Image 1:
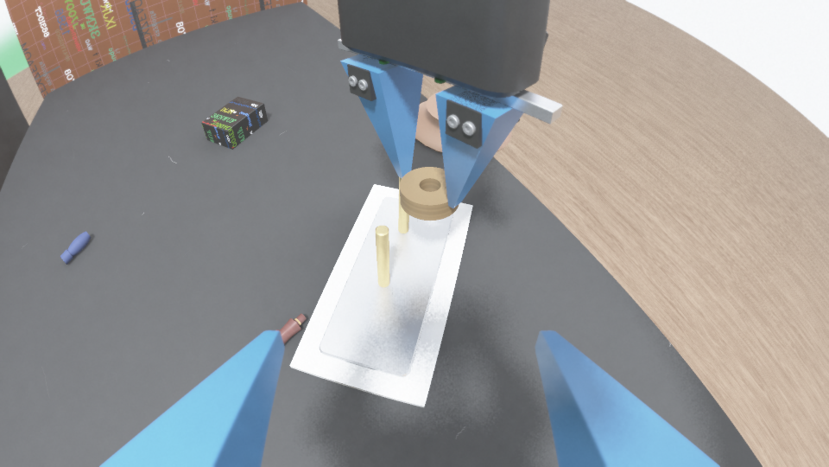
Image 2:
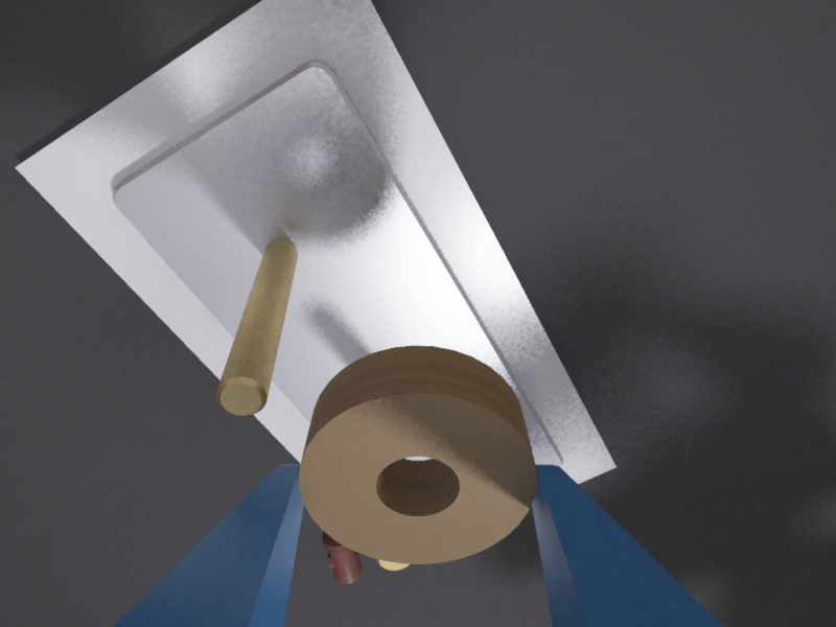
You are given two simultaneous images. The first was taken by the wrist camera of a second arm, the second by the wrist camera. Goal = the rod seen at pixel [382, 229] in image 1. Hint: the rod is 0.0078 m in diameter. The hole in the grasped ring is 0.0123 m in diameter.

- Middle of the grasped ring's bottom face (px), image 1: [429, 200]
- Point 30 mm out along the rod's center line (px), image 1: [380, 189]
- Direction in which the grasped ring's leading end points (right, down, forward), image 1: [0.02, 0.69, 0.72]
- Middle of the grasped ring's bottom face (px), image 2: [417, 432]
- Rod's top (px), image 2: [395, 560]
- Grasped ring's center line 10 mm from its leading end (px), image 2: [417, 478]
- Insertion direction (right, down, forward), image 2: [-0.09, -0.51, 0.86]
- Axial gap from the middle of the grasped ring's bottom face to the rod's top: 2 mm
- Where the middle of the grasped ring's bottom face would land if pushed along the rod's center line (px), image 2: [417, 426]
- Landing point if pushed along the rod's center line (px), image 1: [429, 202]
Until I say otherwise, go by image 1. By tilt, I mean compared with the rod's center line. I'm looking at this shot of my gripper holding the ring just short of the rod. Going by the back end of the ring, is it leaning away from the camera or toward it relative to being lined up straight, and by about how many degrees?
Away from the camera, 3.9°
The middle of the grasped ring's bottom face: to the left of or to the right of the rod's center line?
Right
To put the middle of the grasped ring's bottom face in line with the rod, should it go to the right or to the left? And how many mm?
Left, 27 mm
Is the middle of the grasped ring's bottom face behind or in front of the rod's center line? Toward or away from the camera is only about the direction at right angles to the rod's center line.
Behind
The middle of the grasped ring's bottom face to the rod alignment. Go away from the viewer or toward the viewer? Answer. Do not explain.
Toward
